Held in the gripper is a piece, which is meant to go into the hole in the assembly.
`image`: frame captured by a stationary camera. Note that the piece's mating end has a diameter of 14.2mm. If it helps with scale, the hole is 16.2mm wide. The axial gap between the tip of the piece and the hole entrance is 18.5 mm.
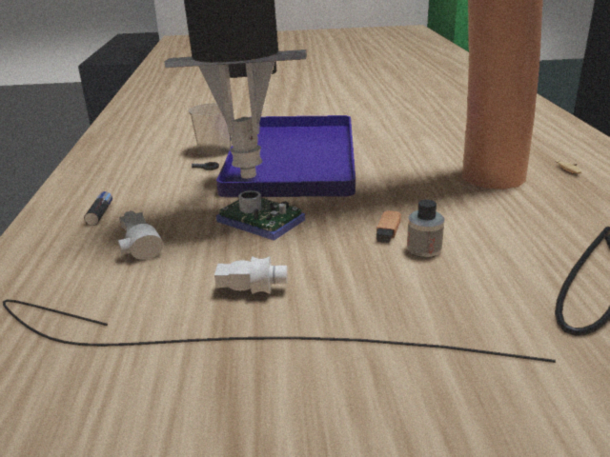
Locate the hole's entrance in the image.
(249, 195)

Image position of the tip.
(248, 175)

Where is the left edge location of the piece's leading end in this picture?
(241, 176)

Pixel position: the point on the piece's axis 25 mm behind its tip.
(245, 150)

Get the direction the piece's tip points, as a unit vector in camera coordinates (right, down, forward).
[0.07, 0.91, 0.42]

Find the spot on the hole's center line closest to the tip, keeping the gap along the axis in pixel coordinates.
(248, 177)

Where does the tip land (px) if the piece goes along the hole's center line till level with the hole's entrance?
(250, 193)

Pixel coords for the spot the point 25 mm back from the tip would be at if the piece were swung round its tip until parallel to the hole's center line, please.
(246, 150)

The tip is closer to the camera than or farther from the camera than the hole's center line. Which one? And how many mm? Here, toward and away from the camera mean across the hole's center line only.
Can't tell exactly from this view: probably between 2 mm closer and 8 mm farther. I'd look again from closer, or from another side.
